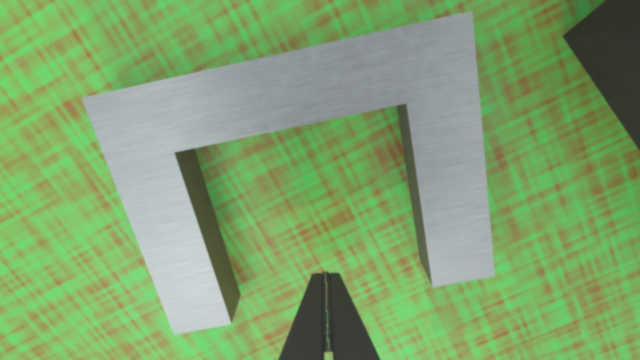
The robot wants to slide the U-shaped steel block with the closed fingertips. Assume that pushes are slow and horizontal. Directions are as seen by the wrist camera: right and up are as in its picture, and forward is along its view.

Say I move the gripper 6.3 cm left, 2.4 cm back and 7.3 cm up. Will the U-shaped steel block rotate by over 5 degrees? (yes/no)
yes

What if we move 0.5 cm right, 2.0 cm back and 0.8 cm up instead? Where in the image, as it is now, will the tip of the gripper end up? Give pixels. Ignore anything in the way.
[342, 271]
